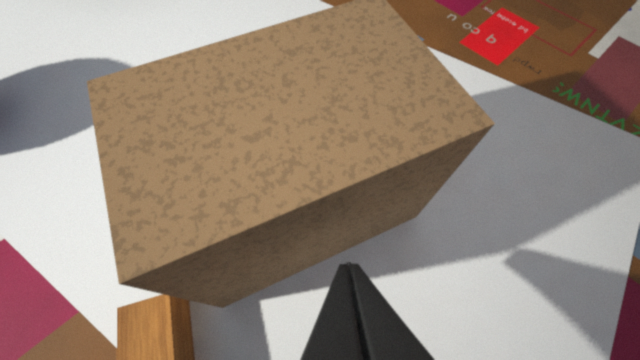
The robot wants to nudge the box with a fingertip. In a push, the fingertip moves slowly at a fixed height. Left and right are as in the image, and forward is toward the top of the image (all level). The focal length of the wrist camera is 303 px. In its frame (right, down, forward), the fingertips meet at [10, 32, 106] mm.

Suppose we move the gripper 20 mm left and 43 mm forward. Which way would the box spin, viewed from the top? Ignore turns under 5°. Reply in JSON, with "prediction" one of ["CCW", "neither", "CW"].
{"prediction": "neither"}

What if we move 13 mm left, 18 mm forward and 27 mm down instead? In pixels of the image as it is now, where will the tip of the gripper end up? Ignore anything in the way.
[314, 240]

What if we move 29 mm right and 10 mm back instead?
[437, 302]
